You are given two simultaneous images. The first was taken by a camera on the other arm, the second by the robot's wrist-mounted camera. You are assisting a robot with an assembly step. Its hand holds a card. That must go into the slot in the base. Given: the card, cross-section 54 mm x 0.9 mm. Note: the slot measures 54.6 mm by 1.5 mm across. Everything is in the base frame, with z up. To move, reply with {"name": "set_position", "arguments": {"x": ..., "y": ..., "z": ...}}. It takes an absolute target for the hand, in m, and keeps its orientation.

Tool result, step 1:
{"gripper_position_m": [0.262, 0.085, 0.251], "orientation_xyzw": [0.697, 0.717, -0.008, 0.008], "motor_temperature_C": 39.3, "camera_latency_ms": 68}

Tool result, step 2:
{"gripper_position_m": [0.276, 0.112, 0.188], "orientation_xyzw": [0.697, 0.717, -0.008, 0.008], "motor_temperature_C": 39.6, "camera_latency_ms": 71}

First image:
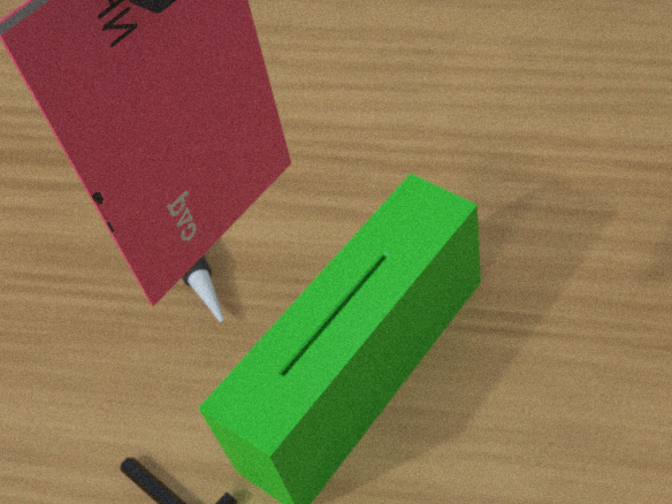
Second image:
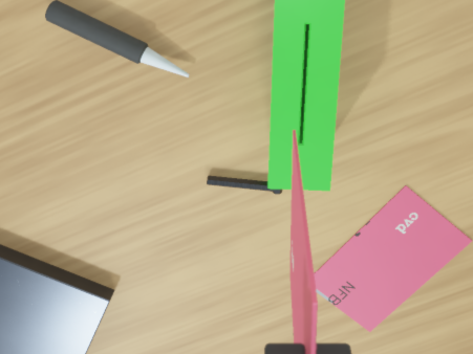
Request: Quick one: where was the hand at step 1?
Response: [0.262, 0.085, 0.251]
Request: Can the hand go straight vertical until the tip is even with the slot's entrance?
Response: {"name": "set_position", "arguments": {"x": 0.276, "y": 0.112, "z": 0.123}}
